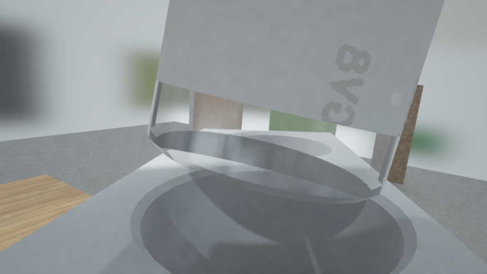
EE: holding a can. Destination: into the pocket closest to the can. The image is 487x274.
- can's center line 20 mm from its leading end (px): (278, 86)

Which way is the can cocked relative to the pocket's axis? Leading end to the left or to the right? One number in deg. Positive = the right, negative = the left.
-12

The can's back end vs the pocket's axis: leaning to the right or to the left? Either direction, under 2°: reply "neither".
right
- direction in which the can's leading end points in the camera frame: [-0.22, 0.96, 0.16]
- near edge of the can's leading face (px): (260, 192)

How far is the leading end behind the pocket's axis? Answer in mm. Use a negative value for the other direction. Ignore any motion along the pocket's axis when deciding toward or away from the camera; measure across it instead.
5.5

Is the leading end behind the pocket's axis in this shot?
yes
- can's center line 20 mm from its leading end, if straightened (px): (263, 84)
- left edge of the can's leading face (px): (163, 133)
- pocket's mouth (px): (267, 201)

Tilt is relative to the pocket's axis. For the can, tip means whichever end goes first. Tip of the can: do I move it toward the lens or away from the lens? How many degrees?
Away from the lens, 3°
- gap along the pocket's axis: 10.7 mm
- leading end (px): (261, 156)
